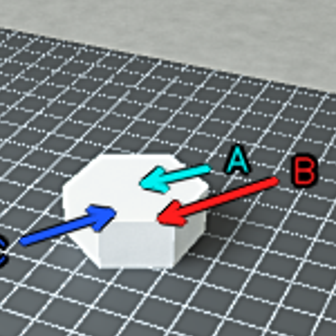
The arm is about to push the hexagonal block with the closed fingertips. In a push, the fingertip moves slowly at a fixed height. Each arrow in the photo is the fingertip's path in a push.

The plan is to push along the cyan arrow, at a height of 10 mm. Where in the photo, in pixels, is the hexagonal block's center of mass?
(135, 209)

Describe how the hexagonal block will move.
It slides, and turns counterclockwise by about 20° (seen from above).
